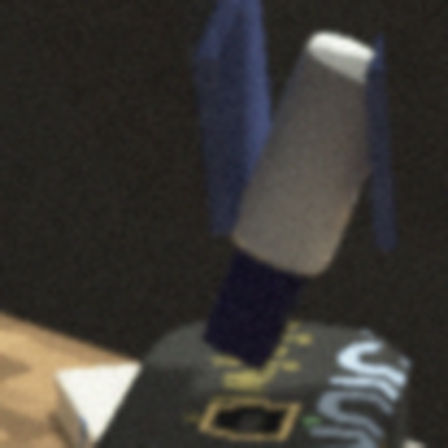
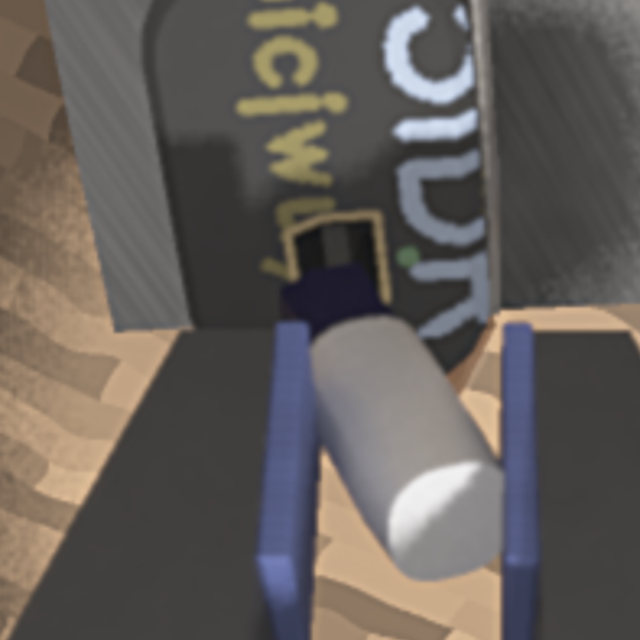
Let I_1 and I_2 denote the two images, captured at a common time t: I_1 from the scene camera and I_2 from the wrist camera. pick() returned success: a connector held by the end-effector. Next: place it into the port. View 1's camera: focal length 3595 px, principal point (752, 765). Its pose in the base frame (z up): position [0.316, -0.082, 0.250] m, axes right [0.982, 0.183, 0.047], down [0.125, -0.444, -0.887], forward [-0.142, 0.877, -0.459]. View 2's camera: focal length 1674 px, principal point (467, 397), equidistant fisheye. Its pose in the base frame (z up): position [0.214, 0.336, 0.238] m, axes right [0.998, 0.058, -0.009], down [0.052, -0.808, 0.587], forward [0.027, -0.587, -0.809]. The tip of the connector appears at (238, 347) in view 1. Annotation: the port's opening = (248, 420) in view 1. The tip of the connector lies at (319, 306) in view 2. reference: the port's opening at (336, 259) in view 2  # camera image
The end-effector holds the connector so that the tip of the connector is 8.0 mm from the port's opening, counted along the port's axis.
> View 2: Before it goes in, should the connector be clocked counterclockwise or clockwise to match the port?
counterclockwise
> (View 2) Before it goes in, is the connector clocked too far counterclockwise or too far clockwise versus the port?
clockwise
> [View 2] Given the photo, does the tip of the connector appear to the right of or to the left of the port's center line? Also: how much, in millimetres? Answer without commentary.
0.9 mm left
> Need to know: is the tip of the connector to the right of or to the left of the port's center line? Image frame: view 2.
left
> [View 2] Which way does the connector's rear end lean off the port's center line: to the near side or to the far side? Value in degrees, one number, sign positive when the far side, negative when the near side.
-6.2
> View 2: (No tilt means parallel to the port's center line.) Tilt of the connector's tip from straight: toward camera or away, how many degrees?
Away, 6.2°
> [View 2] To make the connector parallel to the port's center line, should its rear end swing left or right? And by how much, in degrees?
20.6° left
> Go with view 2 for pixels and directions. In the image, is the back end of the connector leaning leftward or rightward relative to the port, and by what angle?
Rightward, 20.6°
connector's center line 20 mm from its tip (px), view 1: (307, 179)
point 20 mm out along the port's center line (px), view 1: (245, 238)
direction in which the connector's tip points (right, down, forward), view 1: [-0.41, 0.81, 0.42]
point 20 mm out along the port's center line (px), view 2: (319, 384)
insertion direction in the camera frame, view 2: [0.01, -0.59, 0.81]
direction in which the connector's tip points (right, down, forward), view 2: [-0.36, -0.52, 0.78]
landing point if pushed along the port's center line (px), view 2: (326, 260)
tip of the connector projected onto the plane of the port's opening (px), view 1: (239, 419)
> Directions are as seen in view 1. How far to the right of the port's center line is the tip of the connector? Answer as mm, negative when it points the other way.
-0.9
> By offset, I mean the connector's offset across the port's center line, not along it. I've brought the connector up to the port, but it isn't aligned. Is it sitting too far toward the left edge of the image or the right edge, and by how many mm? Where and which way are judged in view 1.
The left edge, 0.9 mm
